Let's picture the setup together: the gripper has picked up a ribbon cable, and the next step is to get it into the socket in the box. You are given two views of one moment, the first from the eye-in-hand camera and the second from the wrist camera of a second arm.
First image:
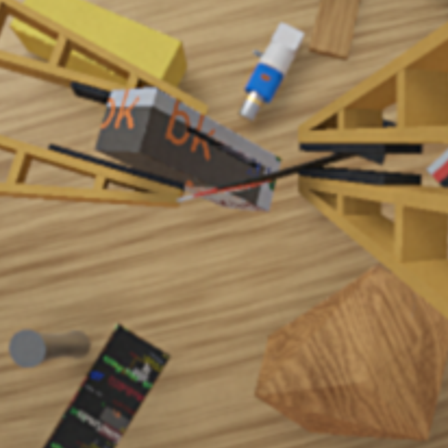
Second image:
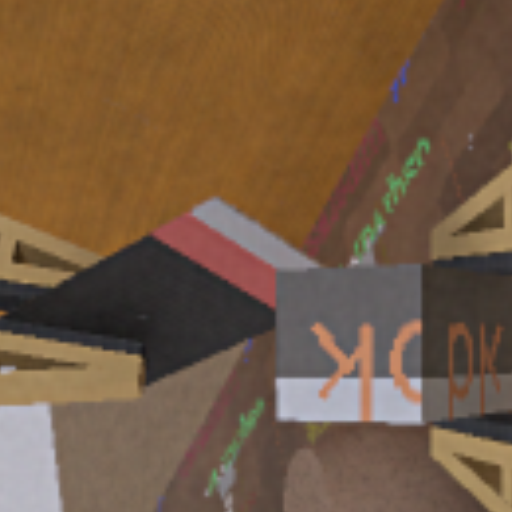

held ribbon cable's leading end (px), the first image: (210, 194)
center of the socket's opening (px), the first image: (225, 148)
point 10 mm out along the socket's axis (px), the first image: (256, 149)
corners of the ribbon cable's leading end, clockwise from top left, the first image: (178, 199), (238, 188), (238, 190), (179, 201)
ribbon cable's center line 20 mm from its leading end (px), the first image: (288, 172)
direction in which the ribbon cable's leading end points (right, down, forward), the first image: [-0.83, 0.27, 0.48]
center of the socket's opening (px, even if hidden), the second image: (387, 366)
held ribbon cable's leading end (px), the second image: (291, 246)
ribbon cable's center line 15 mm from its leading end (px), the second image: (196, 293)
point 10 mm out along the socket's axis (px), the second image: (313, 366)
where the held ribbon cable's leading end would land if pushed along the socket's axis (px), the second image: (352, 243)
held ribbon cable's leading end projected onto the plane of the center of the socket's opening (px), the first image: (186, 192)
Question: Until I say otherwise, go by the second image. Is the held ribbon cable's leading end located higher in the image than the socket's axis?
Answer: yes
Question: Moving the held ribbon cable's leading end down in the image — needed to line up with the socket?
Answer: yes
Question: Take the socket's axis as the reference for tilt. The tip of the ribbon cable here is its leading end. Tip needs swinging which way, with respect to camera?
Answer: Away from the camera.
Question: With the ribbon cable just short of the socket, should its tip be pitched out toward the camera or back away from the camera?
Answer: Back away from the camera
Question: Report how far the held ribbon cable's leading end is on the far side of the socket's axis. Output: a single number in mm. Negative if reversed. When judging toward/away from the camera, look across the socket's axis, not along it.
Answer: -8.2
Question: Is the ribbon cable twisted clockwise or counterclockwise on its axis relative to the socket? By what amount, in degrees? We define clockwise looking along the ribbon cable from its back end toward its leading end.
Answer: 23° counterclockwise
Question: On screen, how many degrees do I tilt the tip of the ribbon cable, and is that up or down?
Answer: 19°, down
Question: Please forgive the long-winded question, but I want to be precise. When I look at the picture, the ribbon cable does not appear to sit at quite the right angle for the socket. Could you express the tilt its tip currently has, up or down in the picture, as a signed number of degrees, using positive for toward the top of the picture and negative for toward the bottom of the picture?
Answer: +19°
